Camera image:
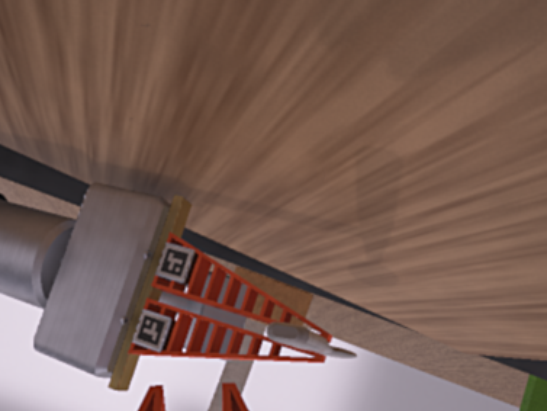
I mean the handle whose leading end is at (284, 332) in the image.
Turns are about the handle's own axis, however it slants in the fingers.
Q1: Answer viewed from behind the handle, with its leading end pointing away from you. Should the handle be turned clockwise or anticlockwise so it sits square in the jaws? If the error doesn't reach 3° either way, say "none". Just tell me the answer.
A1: anticlockwise

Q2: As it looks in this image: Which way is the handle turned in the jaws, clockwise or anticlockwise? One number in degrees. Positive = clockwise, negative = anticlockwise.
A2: -8.1

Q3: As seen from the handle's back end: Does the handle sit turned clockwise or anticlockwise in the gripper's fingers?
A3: clockwise
